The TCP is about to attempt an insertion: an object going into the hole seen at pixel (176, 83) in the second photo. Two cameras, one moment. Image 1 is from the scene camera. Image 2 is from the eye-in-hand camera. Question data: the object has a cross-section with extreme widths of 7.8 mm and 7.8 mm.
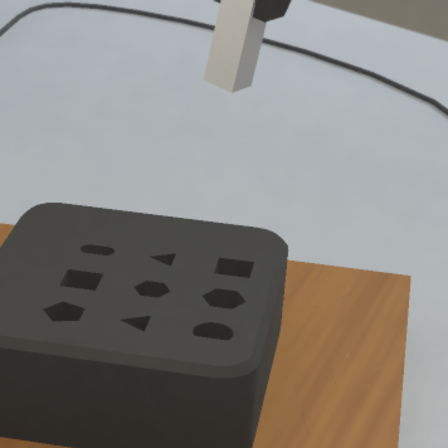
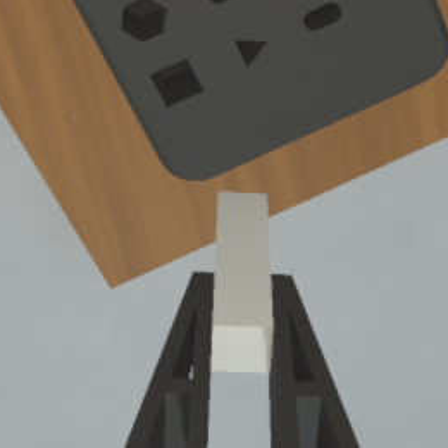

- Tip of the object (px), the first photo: (227, 82)
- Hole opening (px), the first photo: (234, 267)
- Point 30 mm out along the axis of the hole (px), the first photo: (244, 146)
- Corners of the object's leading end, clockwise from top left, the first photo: (203, 79), (222, 73), (251, 85), (232, 93)
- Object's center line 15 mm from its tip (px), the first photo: (242, 18)
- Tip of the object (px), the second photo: (241, 213)
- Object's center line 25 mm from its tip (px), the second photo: (241, 329)
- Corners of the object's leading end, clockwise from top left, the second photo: (218, 191), (267, 193), (264, 233), (216, 232)
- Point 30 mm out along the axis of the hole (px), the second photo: (189, 159)
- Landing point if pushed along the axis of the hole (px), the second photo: (212, 94)
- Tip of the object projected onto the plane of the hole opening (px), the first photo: (214, 253)
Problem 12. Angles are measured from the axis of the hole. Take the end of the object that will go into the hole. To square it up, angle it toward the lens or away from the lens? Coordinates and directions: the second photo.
Away from the lens
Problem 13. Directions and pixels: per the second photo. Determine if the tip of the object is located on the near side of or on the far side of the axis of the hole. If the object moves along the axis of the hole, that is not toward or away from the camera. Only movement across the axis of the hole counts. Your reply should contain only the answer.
Far side
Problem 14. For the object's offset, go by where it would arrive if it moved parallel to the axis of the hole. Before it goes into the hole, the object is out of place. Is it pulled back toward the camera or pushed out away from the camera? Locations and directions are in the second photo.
Pushed out
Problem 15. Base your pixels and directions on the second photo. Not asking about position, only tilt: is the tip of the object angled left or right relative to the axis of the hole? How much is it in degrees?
Right, 8°
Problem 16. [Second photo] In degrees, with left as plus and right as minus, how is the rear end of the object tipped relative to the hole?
+8°
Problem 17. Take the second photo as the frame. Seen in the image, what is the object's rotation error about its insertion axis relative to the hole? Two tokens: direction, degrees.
clockwise 25
